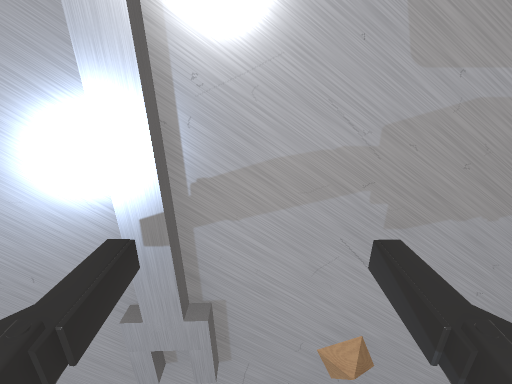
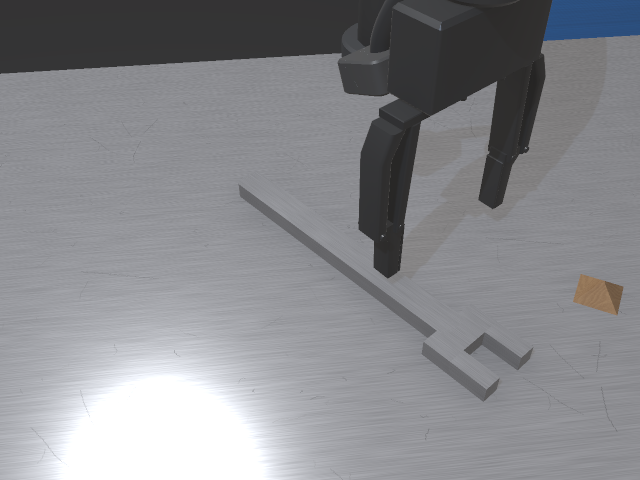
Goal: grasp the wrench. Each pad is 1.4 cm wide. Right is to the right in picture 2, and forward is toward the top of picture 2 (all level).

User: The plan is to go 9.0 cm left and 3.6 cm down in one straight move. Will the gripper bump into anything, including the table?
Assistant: Yes.
